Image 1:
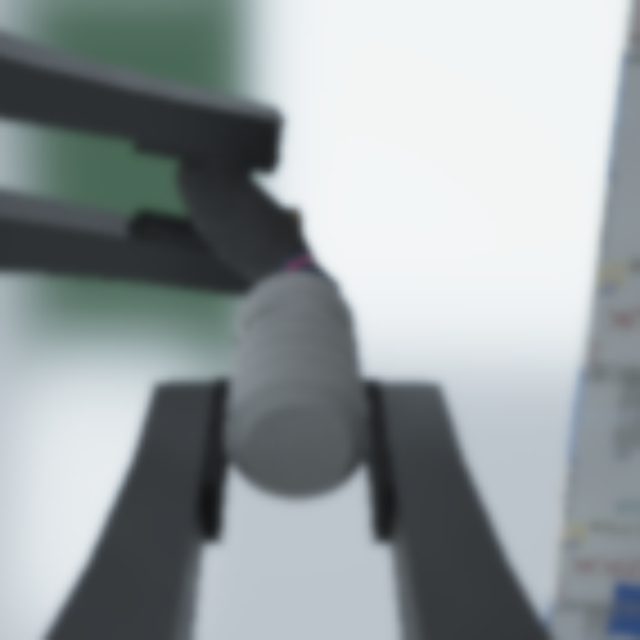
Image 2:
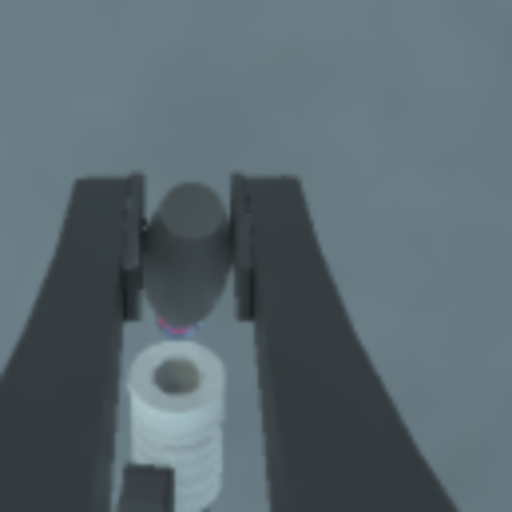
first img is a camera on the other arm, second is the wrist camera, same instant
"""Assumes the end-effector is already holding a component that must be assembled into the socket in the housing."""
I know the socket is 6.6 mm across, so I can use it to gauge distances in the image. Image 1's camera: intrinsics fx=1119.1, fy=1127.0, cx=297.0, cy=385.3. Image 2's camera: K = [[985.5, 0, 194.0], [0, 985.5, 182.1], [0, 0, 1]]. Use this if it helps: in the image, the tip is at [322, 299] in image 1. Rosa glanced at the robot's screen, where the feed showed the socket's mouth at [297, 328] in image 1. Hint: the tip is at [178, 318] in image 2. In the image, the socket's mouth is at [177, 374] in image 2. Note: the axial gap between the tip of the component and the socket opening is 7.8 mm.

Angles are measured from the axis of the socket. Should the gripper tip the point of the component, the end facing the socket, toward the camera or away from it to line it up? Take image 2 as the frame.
Toward the camera
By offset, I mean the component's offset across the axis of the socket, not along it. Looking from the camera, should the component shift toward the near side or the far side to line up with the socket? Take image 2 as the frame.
Near side
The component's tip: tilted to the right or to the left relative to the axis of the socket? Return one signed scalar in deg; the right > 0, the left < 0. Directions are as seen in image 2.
-2
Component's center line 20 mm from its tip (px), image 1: [245, 223]
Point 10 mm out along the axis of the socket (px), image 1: [297, 289]
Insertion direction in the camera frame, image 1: [0.00, 0.49, -0.87]
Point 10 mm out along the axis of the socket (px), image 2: [177, 321]
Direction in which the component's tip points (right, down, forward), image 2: [-0.05, 0.42, 0.90]
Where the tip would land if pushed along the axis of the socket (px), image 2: [178, 359]
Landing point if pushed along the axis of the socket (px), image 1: [323, 330]
